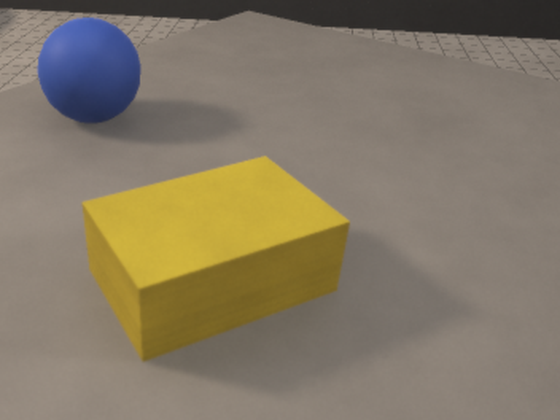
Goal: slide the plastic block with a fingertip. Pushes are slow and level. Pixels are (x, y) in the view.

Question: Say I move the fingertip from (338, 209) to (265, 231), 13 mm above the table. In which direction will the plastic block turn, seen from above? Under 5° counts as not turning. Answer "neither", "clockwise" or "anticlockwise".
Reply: neither

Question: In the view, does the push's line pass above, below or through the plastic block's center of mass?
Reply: Through it

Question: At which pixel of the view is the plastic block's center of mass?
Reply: (211, 247)
